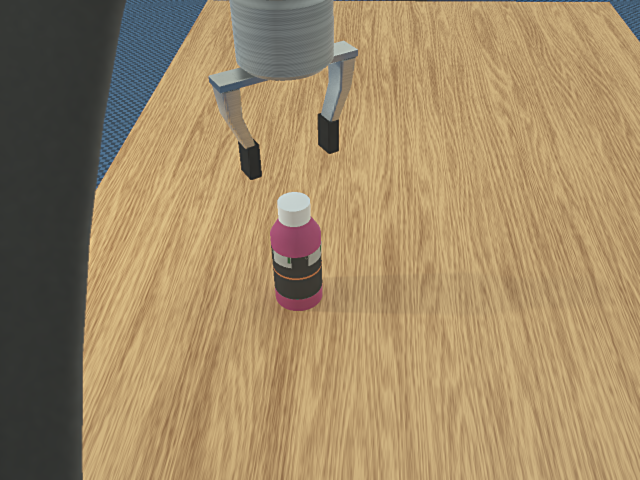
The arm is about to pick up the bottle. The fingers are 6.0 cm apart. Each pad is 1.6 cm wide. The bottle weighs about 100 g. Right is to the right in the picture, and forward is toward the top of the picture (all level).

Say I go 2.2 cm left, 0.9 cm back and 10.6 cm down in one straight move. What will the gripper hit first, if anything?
The bottle
